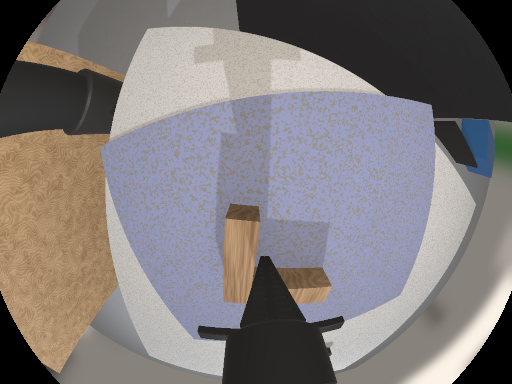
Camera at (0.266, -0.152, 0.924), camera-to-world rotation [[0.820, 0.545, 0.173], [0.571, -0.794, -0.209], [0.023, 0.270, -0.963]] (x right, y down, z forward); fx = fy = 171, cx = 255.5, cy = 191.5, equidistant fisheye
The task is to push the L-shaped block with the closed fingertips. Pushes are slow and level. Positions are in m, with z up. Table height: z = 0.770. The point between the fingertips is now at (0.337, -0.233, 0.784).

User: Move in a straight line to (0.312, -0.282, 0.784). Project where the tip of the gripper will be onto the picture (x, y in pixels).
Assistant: (219, 275)

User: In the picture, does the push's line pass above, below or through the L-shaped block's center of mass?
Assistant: Above it

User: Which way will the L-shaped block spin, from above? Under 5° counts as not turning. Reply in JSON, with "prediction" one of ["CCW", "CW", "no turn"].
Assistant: {"prediction": "CCW"}

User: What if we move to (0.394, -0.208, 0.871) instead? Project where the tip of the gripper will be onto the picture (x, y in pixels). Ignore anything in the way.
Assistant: (352, 326)

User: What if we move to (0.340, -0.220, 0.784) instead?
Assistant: (275, 249)
